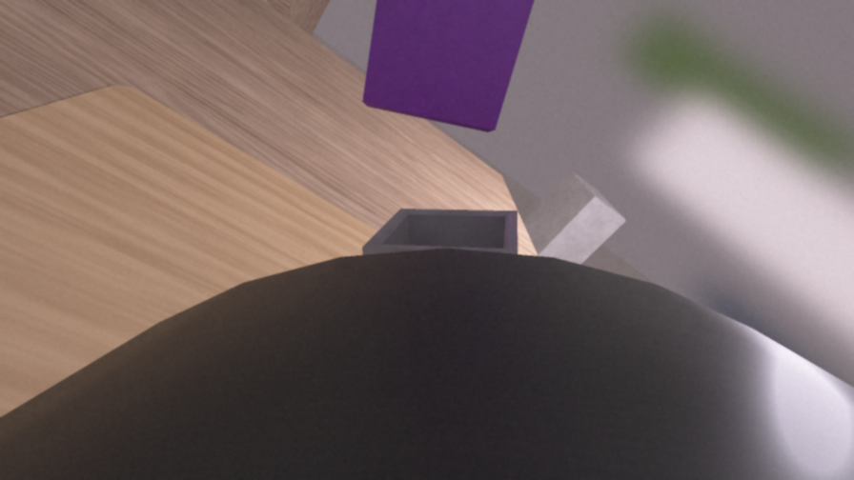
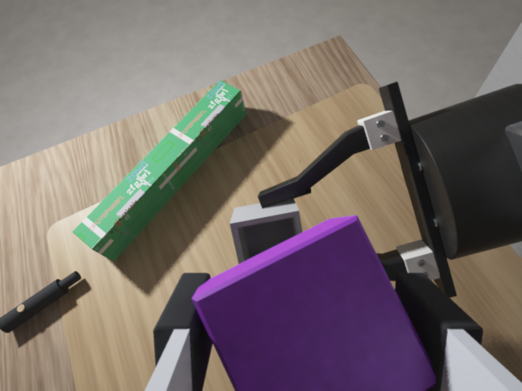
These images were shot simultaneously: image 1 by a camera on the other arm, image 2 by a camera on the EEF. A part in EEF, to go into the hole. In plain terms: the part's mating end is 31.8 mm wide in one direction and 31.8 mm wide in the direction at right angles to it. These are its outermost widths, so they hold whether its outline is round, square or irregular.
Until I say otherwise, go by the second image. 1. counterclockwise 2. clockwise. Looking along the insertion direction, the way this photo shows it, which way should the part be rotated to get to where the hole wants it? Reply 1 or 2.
2

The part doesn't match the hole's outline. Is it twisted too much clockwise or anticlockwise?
anticlockwise

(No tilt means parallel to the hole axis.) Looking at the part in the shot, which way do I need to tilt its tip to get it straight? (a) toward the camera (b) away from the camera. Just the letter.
a

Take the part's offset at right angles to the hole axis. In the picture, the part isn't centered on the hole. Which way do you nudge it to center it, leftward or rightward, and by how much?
Leftward, 1 mm

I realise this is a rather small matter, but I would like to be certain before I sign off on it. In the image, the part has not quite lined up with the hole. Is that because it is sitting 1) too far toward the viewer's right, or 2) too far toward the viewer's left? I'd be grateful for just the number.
1

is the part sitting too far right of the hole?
yes

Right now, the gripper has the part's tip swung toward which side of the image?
Left

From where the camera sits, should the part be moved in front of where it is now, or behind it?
in front

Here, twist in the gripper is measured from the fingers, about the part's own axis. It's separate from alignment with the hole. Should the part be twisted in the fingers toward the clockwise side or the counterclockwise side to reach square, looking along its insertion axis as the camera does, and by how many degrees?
the clockwise side, 26.1 degrees

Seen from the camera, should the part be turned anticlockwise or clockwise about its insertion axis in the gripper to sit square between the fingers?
Clockwise
